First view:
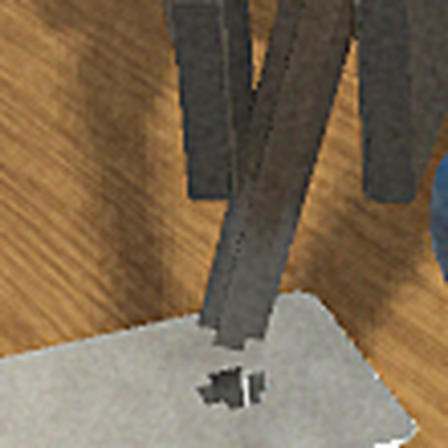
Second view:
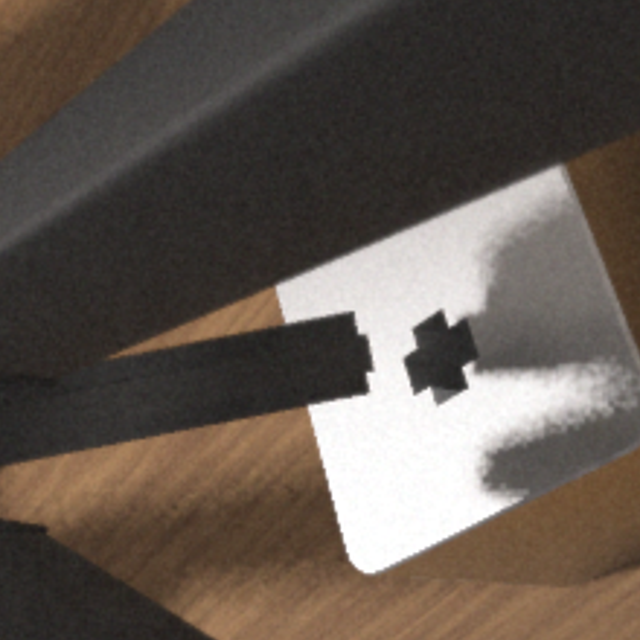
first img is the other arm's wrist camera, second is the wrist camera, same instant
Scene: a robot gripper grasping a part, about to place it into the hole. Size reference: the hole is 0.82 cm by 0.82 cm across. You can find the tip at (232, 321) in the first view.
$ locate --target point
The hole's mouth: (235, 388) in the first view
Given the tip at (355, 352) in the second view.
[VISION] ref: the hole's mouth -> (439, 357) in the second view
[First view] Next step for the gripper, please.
Swing the part's tail end 12° left and 25° away from the camera, pivoting on its tip. Twist it 26° counterclockwise, as seen from its tail end. Shift the part 1 mm away from the camera. Then guide it straight in.

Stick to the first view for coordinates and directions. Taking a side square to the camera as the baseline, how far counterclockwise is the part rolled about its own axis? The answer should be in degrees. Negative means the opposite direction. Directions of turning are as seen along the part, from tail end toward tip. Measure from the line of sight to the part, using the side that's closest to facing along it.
4
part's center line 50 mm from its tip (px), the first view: (317, 12)
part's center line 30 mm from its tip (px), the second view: (24, 417)
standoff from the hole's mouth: 9 mm
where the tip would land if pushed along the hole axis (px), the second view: (432, 362)
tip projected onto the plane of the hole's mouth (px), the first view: (239, 391)
